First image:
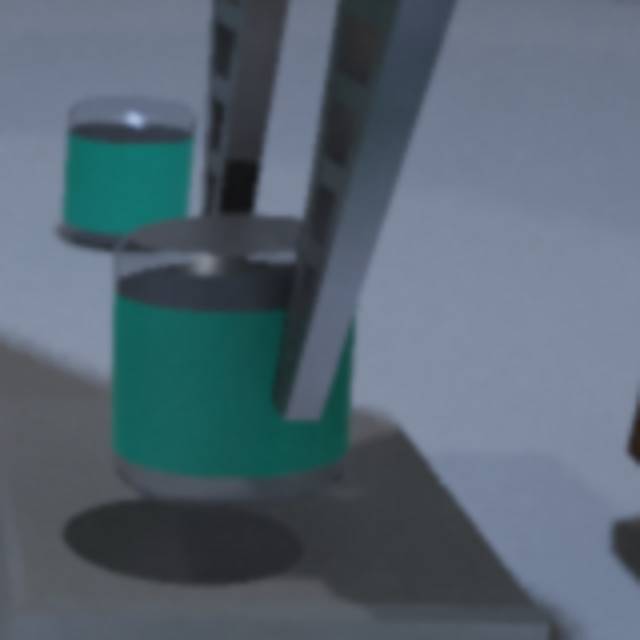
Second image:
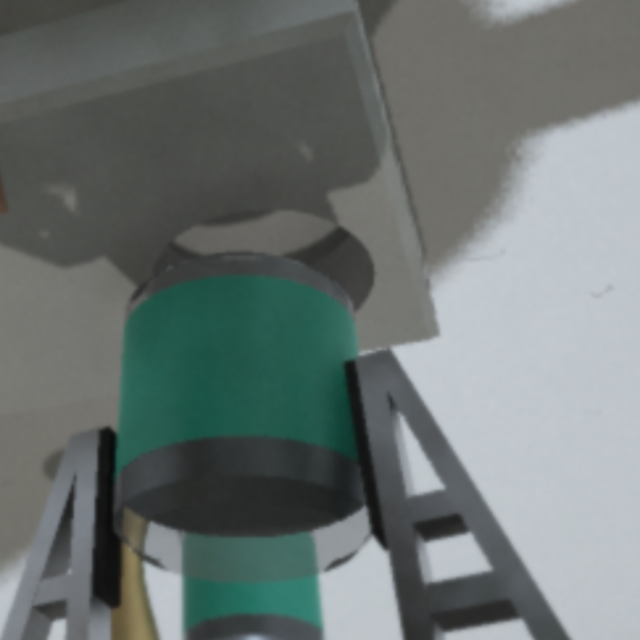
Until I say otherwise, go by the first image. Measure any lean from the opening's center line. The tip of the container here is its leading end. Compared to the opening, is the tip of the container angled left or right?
Right.

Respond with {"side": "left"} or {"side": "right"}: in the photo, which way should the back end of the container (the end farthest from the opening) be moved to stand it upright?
{"side": "right"}

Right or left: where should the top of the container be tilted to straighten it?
right

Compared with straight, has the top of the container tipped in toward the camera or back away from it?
It has tipped 2 degrees back away from the camera.

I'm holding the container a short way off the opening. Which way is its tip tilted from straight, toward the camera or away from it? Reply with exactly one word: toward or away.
toward

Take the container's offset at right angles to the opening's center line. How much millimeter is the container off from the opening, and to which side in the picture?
5.4 mm to the right

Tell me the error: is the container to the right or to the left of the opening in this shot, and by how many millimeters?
To the right, 5.4 millimeters

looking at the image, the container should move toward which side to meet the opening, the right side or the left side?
the left side

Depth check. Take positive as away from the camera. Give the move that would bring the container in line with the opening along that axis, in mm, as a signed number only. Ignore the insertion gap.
-3.3

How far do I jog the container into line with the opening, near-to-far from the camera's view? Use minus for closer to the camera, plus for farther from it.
-3.3 mm

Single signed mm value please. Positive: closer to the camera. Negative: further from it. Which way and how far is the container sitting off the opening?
-3.3
